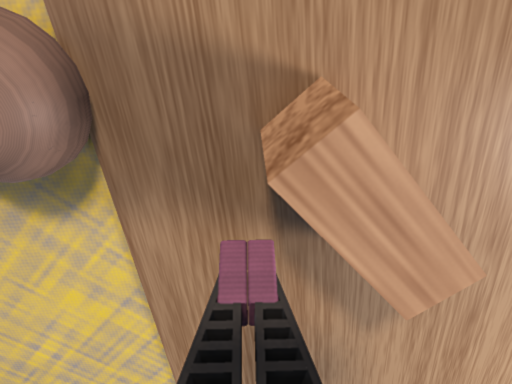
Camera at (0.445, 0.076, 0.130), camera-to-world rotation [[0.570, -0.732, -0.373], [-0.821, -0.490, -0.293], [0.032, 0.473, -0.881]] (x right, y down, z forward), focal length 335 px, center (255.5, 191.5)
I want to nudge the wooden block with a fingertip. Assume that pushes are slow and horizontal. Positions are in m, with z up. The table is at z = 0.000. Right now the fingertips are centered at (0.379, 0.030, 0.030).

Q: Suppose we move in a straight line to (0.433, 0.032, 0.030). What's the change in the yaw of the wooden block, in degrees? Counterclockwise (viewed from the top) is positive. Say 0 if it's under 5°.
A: -40

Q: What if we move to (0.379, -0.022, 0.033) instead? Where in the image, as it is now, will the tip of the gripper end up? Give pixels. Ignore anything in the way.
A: (351, 314)

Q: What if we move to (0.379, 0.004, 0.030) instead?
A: (301, 283)

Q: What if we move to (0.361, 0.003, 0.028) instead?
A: (276, 308)
